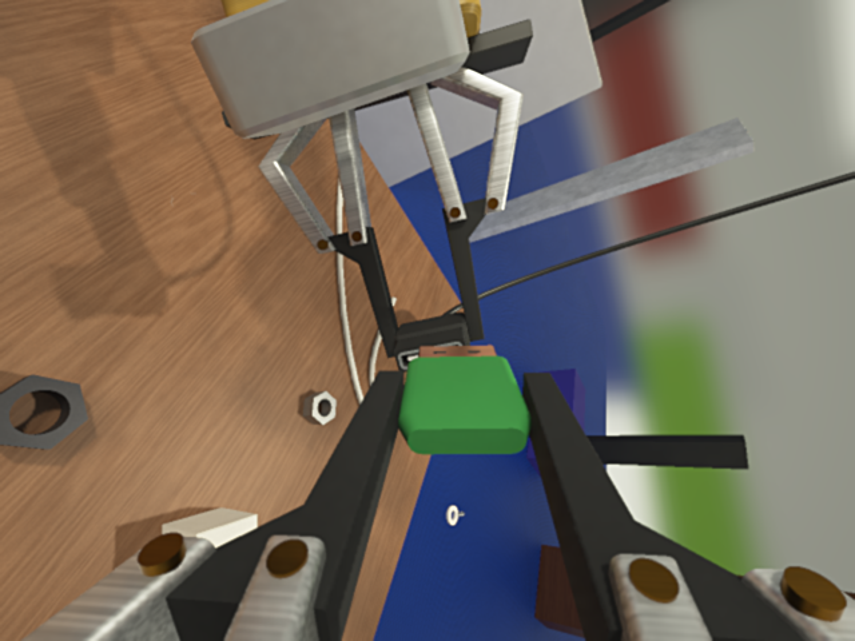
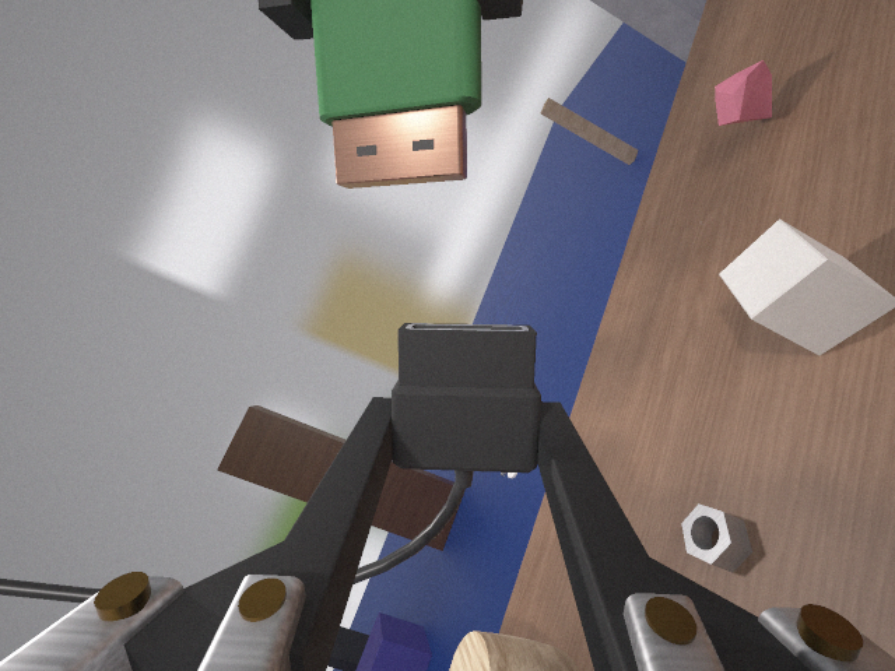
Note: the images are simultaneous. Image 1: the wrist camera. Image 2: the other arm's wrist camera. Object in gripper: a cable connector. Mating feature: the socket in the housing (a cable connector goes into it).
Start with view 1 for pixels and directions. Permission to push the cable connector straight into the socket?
No. Turn the cable connector 12° counterclockwise, as seen from its tail end. Shift the cable connector 8.7 mm left and 13.4 mm away from the camera. Then guide it straight in.

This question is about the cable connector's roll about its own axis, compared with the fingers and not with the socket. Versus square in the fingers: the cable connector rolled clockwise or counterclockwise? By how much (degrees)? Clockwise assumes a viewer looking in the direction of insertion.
0°
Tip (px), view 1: [456, 352]
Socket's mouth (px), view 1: [430, 355]
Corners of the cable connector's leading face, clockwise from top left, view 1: [418, 346], [493, 345], [493, 359], [419, 360]
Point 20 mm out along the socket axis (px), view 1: [428, 379]
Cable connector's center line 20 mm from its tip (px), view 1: [459, 383]
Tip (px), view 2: [400, 182]
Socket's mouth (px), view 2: [466, 327]
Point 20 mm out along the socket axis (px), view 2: [468, 229]
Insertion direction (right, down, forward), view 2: [-0.01, 0.98, 0.18]
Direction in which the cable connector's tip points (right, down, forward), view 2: [0.02, 0.98, 0.18]
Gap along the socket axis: 27.1 mm
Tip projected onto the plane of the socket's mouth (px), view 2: [402, 335]
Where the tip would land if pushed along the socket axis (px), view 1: [455, 324]

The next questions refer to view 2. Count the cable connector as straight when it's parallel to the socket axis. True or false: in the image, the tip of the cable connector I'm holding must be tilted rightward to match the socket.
False

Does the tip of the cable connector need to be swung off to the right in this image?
No.
